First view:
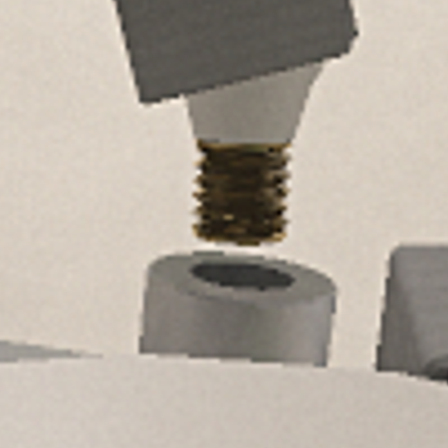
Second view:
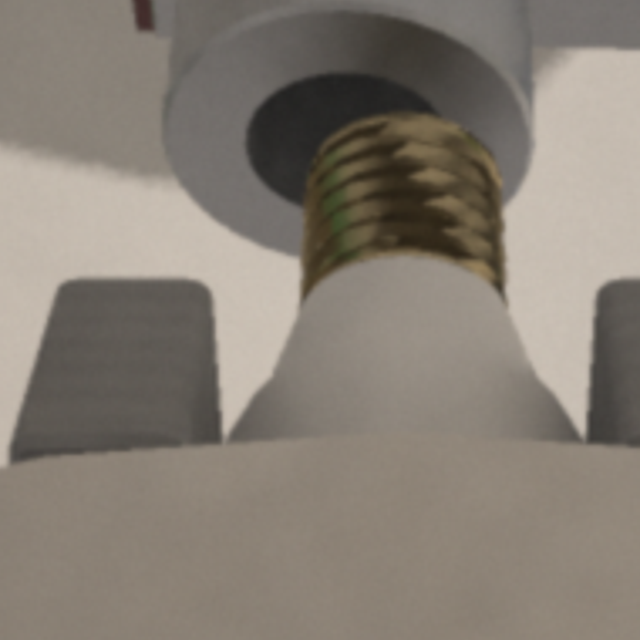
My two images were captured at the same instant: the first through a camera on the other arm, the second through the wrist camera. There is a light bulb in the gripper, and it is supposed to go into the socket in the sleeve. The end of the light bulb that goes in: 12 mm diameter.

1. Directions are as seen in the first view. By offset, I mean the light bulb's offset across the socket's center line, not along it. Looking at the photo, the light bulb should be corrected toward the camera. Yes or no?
Yes

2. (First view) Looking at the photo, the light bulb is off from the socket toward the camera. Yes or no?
No

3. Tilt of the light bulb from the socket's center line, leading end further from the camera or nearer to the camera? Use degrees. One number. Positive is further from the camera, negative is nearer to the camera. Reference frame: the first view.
-1

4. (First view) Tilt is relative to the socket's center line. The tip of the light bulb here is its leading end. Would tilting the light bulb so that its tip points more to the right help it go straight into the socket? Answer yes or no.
no

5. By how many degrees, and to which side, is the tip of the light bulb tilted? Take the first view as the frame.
4° to the right
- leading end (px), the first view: [239, 236]
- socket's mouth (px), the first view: [242, 275]
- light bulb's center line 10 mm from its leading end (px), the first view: [243, 154]
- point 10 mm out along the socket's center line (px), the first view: [251, 193]
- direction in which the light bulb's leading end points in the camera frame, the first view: [-0.02, 0.96, 0.29]
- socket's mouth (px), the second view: [348, 148]
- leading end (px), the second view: [403, 182]
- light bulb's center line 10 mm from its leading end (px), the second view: [403, 305]
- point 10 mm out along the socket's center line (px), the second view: [342, 272]
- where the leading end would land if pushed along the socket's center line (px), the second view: [404, 135]
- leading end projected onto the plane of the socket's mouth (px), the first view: [235, 267]
